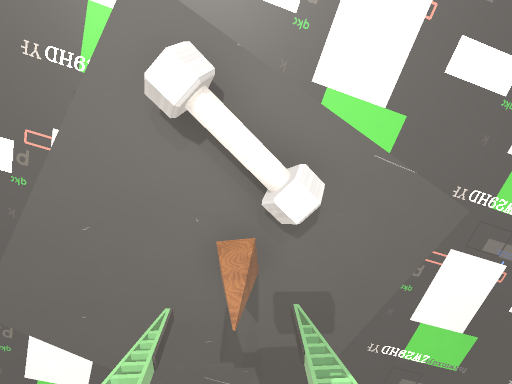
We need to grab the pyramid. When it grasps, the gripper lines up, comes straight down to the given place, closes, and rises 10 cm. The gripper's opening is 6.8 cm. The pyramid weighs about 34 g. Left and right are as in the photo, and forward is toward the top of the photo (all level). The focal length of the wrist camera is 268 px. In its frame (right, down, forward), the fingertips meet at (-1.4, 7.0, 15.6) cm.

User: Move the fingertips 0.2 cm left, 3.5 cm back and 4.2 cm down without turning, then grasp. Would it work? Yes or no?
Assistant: Yes
